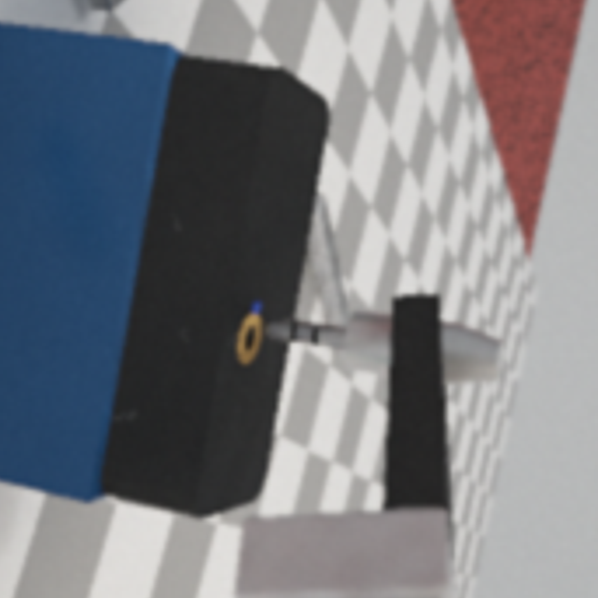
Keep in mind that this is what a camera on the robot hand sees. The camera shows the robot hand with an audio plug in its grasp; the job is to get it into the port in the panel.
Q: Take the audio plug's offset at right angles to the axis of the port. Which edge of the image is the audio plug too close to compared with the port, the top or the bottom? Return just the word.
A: top
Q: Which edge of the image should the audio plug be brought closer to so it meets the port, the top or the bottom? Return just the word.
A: bottom
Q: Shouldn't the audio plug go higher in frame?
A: No
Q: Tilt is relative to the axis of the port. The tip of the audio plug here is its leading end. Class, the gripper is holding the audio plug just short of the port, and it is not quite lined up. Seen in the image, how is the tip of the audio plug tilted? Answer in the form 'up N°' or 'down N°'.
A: down 2.6°
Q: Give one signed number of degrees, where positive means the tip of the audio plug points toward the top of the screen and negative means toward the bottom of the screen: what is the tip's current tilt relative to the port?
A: -2.6
